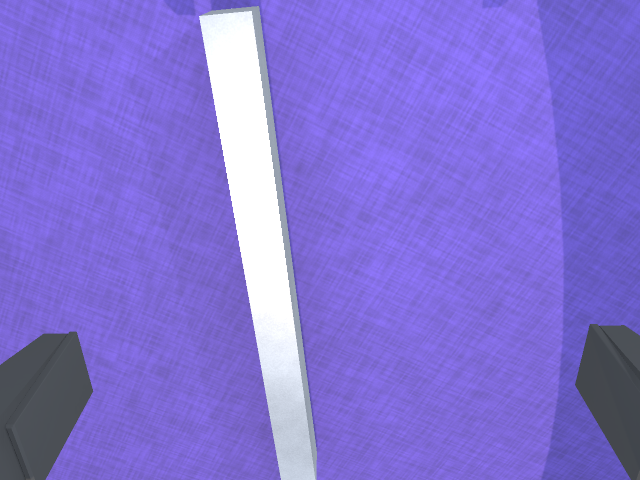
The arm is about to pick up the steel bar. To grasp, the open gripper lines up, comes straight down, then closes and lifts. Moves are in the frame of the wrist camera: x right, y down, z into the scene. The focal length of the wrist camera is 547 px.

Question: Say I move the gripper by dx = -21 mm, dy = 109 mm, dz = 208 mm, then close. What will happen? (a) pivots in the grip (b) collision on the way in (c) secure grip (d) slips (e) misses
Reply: a

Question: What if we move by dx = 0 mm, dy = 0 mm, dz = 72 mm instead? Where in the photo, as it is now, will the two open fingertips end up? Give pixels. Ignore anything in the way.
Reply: [179, 313] and [476, 308]
